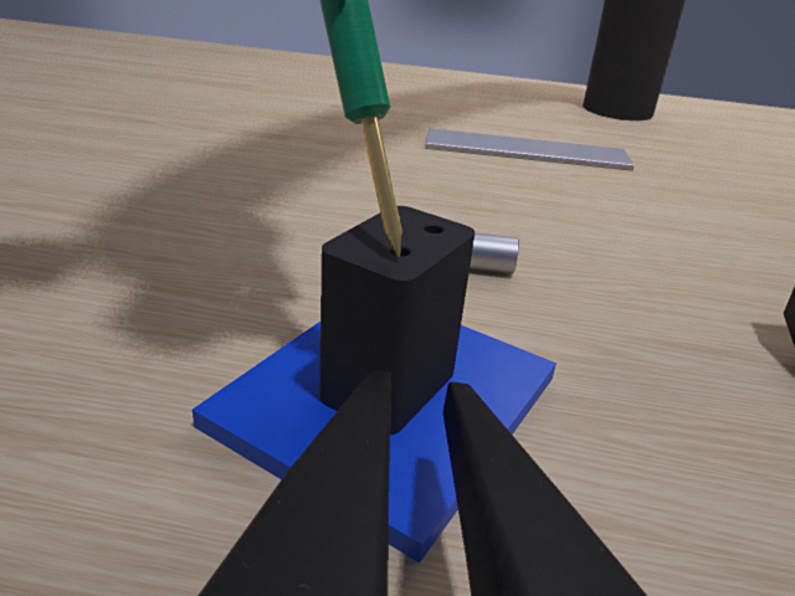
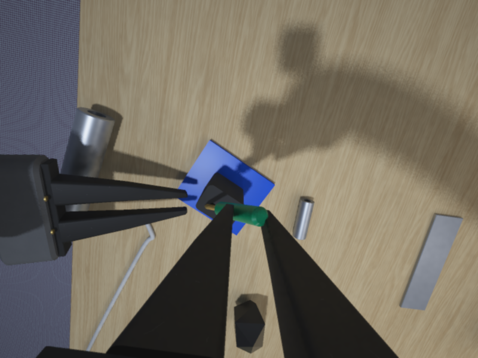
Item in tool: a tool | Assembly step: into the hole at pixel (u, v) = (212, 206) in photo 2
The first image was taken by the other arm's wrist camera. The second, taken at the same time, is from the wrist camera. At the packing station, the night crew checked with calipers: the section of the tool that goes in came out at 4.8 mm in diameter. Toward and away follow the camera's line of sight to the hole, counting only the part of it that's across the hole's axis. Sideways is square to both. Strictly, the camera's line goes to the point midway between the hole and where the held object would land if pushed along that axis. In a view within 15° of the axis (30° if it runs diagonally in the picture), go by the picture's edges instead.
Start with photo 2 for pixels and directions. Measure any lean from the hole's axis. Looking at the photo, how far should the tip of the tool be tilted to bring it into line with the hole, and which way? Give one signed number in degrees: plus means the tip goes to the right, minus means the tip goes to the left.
22°
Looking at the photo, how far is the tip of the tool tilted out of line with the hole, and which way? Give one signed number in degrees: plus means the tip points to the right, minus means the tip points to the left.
-22°
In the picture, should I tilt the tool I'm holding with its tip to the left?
No
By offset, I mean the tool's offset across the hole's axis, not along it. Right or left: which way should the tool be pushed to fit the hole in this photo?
It should be pushed to the right.
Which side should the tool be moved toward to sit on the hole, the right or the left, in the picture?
right
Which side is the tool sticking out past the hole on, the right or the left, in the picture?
left
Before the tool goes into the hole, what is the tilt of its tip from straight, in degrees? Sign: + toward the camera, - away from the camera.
-26°
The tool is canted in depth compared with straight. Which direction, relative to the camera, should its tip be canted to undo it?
Toward the camera
